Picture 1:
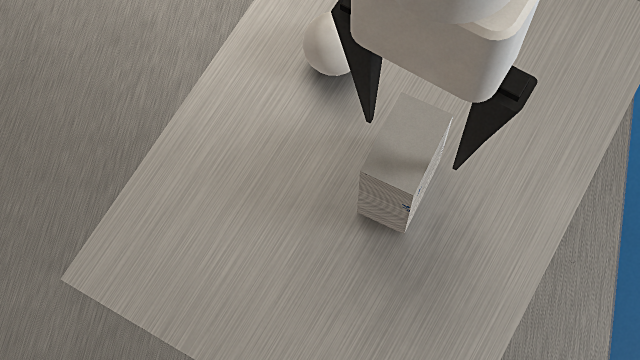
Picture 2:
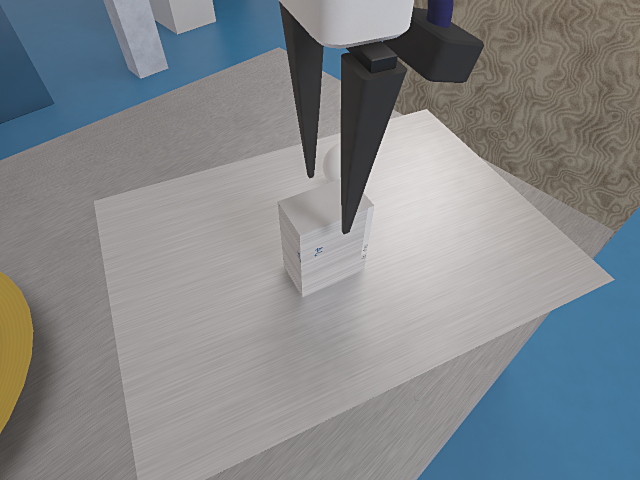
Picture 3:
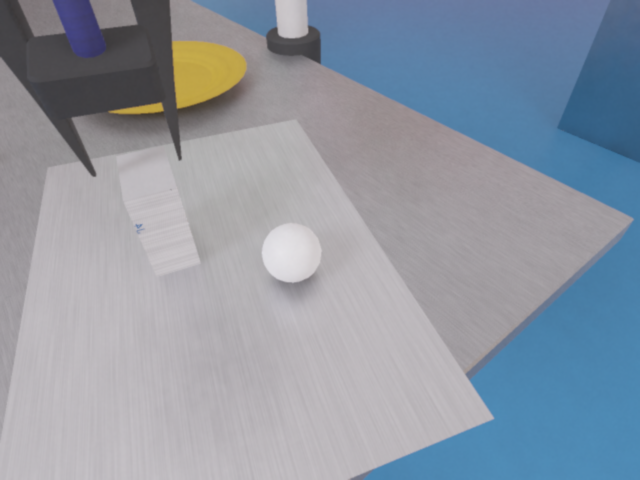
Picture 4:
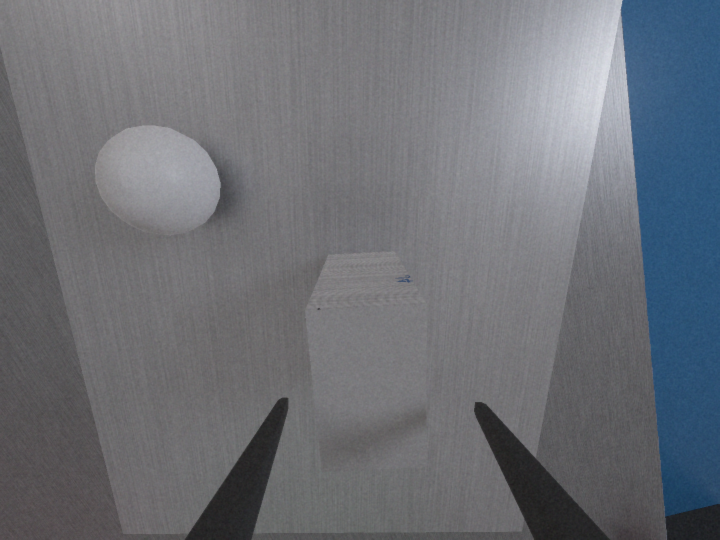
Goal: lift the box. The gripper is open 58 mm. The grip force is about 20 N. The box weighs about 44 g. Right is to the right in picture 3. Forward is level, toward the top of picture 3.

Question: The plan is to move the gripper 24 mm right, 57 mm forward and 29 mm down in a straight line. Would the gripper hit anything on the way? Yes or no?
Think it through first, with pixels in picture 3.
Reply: Path of the gripper's tip: (138, 167) to (196, 157)
Height above the table: 84 mm to 54 mm
After 22 mm, a finger hits the box at (117, 163).
Answer: Yes
